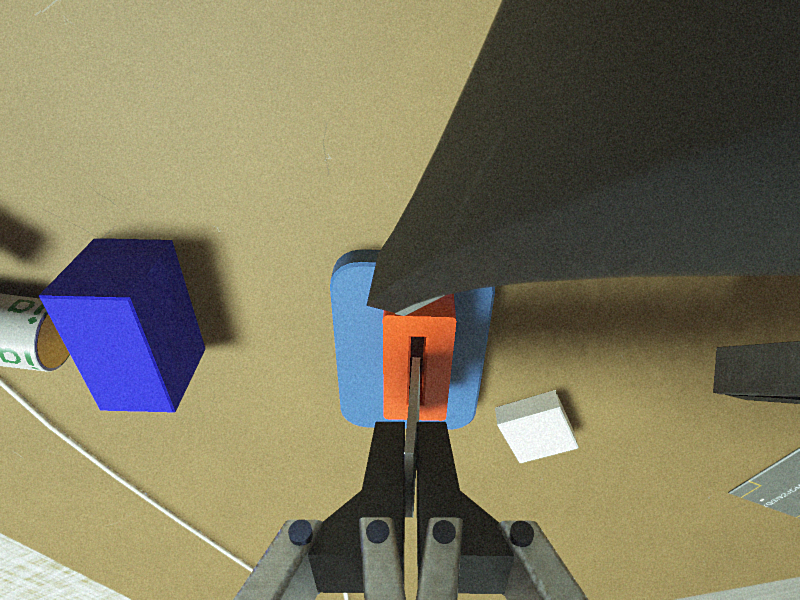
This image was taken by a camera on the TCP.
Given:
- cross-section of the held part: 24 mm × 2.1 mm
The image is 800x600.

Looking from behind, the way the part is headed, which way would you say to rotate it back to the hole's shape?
Clockwise.

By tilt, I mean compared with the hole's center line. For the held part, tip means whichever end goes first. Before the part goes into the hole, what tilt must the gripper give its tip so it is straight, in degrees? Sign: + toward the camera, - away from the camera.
+3°

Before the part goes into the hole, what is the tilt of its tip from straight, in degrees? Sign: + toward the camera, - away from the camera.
-3°

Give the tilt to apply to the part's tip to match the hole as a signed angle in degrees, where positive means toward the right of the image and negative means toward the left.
-3°

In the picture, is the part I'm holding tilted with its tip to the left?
No

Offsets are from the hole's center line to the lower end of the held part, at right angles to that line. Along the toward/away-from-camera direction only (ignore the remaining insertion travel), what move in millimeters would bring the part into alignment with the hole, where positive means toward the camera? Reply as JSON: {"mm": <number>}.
{"mm": 4.6}

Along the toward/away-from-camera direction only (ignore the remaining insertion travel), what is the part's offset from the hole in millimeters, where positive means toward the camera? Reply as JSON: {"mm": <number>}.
{"mm": -4.6}
